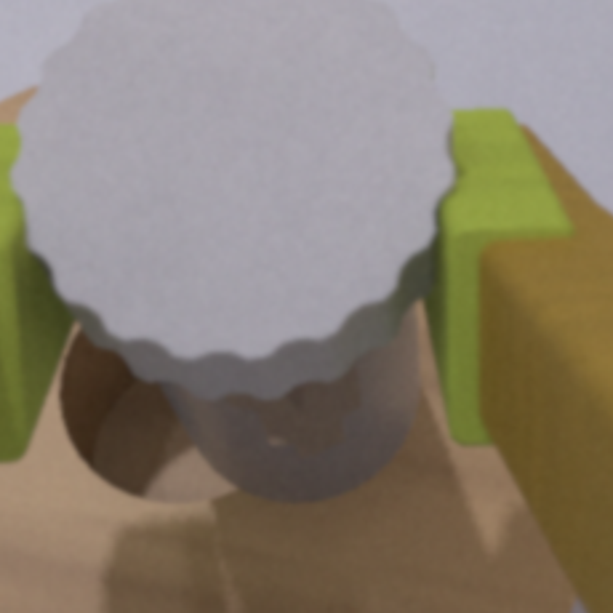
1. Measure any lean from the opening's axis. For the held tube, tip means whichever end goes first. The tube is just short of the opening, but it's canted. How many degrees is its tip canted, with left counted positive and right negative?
-4°
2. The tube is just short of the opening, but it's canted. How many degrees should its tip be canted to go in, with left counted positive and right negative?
+4°
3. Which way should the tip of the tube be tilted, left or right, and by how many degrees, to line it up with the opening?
Left, 4 degrees
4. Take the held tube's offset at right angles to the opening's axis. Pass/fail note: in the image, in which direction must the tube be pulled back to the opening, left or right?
Left
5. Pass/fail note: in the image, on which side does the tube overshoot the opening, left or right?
Right
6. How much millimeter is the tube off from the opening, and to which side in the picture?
12.0 mm to the right
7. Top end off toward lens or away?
toward
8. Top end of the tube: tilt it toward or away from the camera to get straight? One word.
away
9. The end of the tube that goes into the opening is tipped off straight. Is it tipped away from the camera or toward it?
away
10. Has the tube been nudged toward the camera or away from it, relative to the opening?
Toward it
